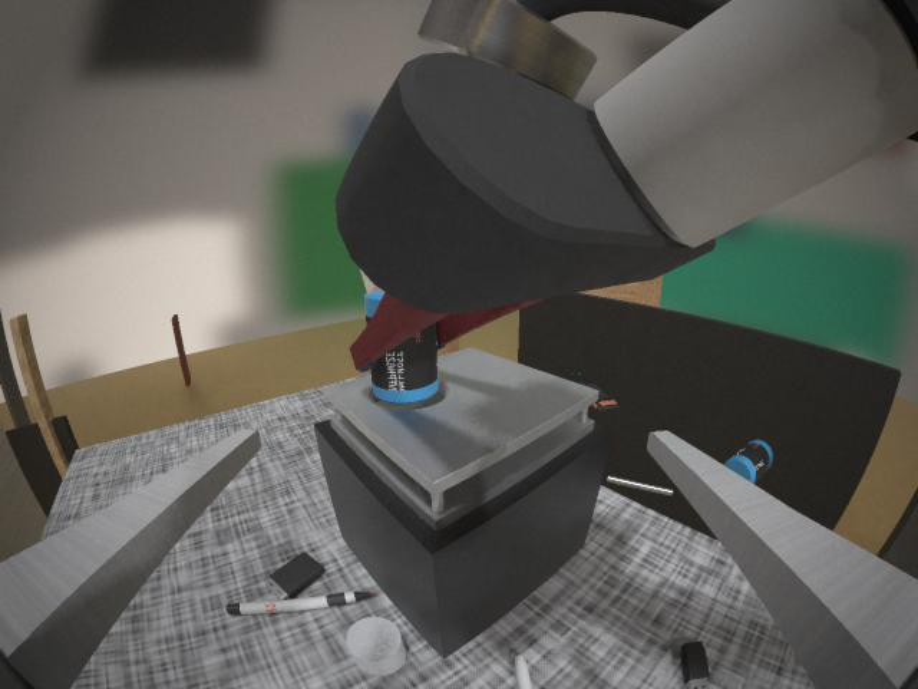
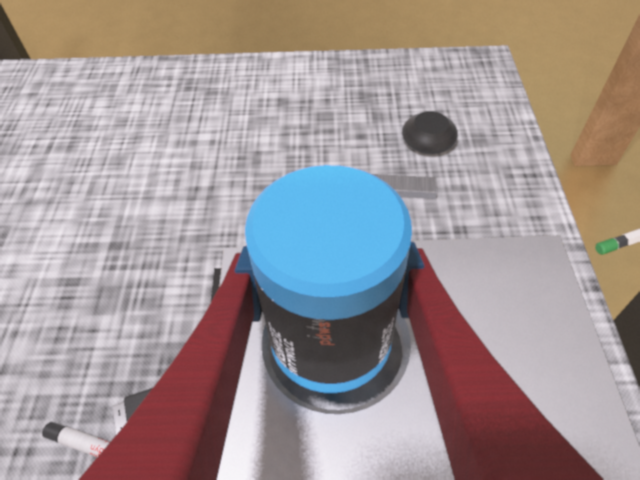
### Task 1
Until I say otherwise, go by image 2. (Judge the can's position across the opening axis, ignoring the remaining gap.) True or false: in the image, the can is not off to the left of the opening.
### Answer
False

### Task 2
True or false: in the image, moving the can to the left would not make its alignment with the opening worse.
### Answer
False

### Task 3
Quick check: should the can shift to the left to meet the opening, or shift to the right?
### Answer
It should shift to the right.

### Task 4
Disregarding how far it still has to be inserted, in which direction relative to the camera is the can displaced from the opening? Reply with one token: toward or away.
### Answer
away

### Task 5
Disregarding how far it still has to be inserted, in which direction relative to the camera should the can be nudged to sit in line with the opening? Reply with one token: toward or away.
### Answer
toward

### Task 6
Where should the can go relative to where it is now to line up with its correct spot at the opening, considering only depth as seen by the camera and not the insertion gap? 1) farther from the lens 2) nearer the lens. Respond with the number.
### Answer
2
